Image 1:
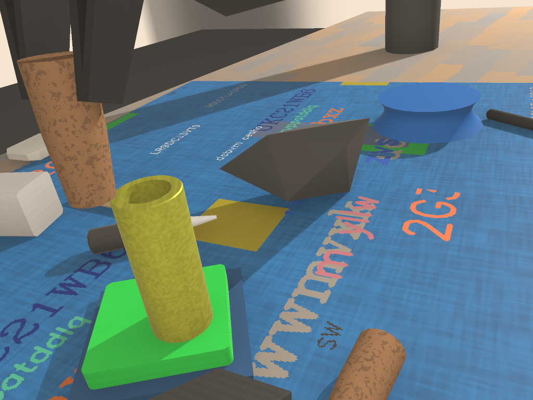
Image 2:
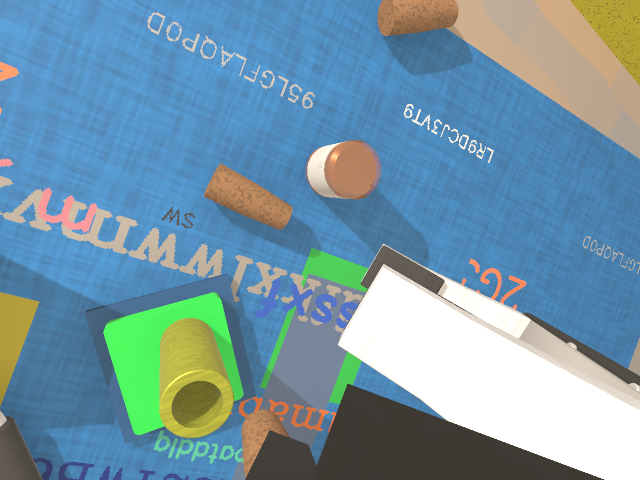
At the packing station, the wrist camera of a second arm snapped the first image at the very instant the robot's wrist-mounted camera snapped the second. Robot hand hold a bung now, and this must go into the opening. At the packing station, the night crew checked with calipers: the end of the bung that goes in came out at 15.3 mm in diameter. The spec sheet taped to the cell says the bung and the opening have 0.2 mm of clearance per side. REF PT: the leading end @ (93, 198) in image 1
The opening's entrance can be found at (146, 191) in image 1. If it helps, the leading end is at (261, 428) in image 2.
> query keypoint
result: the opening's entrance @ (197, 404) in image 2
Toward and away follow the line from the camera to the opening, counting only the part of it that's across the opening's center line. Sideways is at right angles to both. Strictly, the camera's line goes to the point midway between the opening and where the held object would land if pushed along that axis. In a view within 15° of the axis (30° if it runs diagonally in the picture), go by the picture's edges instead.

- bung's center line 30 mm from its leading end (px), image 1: (62, 86)
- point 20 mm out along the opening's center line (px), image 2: (203, 440)
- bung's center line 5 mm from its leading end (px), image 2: (263, 436)
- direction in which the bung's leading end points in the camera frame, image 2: [-0.30, -0.09, 0.95]
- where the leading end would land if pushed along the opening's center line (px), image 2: (255, 414)
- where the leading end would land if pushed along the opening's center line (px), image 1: (102, 224)

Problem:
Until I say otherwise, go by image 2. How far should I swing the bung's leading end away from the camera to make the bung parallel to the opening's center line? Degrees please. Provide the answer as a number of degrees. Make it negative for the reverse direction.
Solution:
-3

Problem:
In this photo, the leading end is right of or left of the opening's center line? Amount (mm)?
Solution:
right, 16.3 mm

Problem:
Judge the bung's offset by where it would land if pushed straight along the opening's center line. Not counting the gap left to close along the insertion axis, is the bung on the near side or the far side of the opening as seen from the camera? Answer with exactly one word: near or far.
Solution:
far

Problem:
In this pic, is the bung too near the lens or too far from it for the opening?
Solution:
Too far
